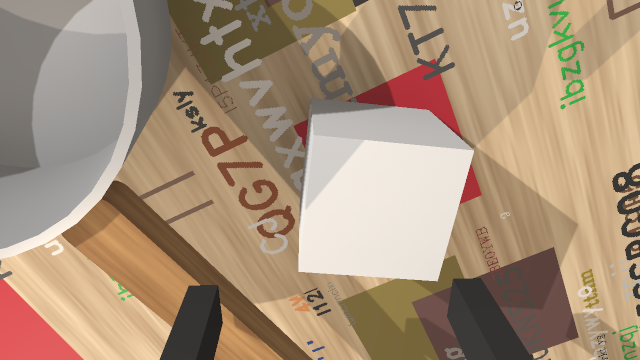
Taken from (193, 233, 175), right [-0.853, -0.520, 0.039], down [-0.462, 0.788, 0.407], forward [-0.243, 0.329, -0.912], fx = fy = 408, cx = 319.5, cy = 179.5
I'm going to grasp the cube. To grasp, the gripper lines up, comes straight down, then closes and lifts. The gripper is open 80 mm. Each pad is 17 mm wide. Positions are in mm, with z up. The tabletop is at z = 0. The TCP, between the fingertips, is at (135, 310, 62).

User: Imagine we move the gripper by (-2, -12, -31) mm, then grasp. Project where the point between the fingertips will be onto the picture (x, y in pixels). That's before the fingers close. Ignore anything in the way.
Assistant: (350, 229)

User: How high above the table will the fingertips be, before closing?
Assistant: 31 mm

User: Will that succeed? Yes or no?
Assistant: Yes

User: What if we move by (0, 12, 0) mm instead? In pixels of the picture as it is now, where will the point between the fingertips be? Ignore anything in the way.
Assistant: (318, 323)

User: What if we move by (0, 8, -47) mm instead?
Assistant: (319, 243)
